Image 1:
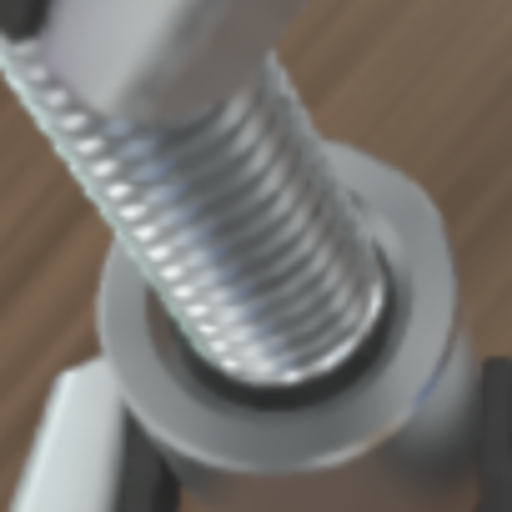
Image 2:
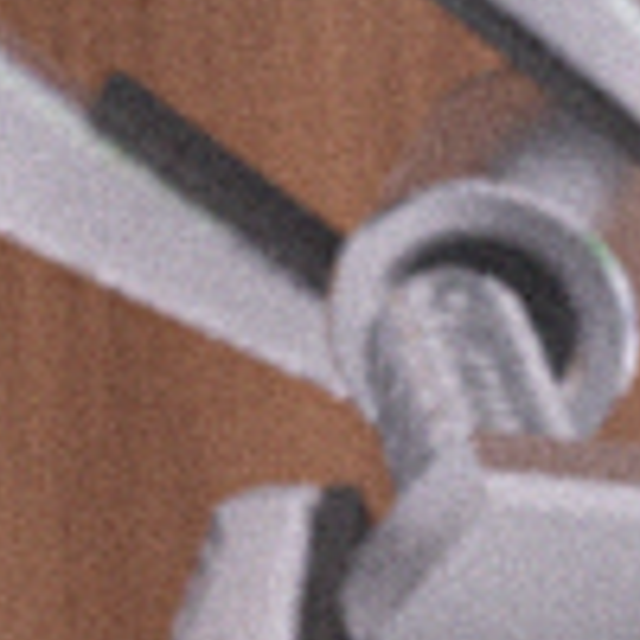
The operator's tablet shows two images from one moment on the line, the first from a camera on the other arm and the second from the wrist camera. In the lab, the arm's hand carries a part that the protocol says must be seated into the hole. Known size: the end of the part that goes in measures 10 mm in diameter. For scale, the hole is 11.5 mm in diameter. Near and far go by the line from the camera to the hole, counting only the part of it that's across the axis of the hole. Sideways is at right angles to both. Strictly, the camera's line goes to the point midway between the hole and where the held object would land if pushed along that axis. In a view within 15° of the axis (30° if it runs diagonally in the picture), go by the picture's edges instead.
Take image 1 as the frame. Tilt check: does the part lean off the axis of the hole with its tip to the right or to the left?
Right
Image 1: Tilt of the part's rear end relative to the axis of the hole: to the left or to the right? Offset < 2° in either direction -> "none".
Left
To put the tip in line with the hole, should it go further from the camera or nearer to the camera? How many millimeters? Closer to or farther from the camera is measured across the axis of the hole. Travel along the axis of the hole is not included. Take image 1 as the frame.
1.5 mm further
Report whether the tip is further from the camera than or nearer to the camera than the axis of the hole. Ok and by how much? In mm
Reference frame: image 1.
1.5 mm nearer
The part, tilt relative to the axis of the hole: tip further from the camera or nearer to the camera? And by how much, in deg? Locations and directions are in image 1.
14.2° nearer
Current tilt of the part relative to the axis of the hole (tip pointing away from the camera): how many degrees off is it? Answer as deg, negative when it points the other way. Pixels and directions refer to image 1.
-14.2
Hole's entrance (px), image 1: x=279, y=296
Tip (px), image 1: x=289, y=301
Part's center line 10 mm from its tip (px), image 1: x=218, y=185
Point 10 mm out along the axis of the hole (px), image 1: x=246, y=217
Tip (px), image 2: x=446, y=346
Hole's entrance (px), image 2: x=480, y=333
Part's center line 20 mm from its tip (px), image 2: x=491, y=473
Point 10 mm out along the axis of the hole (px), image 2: x=454, y=395
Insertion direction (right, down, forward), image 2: [0.01, -0.40, 0.92]
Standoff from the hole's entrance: 2.5 mm
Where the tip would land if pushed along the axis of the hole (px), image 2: x=453, y=331
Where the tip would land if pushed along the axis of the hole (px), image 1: x=297, y=320
